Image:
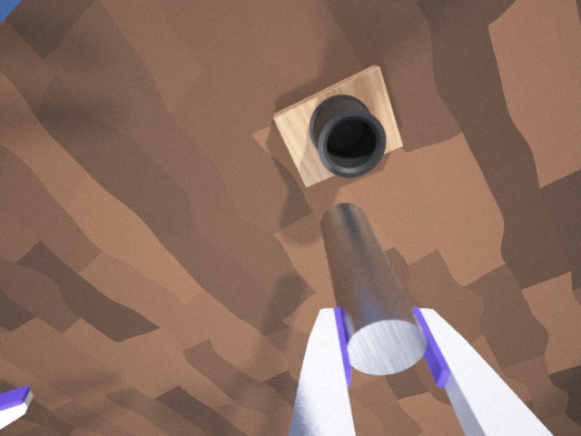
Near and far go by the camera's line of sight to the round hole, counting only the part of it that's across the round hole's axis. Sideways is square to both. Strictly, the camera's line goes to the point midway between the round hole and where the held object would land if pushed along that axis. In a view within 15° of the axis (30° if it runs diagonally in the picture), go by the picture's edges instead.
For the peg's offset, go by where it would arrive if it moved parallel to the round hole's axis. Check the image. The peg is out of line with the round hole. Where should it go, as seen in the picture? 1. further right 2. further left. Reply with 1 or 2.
1

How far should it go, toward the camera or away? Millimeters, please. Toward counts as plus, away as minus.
+33.8 mm
